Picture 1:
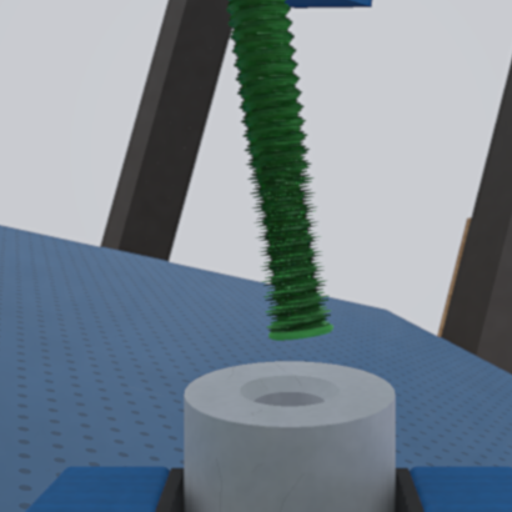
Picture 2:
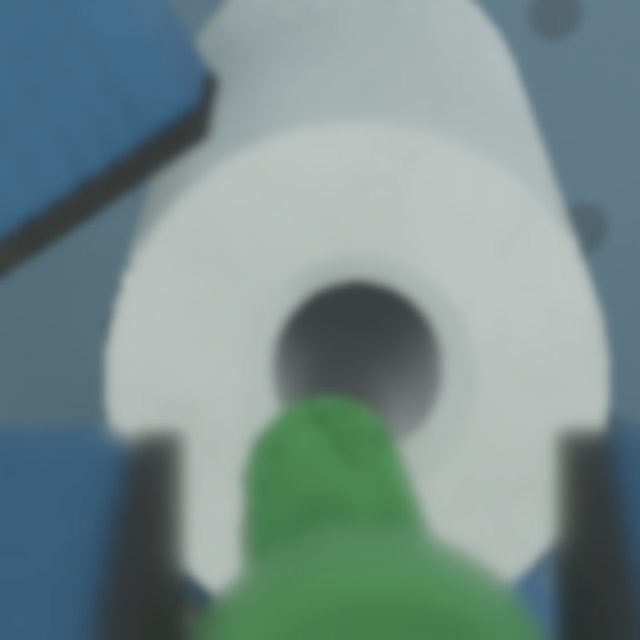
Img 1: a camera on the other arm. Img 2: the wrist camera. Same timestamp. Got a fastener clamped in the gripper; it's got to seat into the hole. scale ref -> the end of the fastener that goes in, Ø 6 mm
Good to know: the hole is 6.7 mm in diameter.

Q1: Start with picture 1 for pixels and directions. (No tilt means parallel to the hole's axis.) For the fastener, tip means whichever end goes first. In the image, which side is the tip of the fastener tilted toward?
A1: Right
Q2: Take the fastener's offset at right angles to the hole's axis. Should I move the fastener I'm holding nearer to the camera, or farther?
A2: I should move it farther.
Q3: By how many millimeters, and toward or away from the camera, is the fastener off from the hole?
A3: 2.2 mm toward the camera.
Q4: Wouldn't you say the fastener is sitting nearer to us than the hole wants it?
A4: Yes
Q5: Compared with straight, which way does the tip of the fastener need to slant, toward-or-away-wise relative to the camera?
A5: Away from the camera
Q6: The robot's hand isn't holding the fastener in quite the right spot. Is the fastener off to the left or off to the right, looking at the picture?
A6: It's off to the right.
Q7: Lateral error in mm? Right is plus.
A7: 1.0 mm
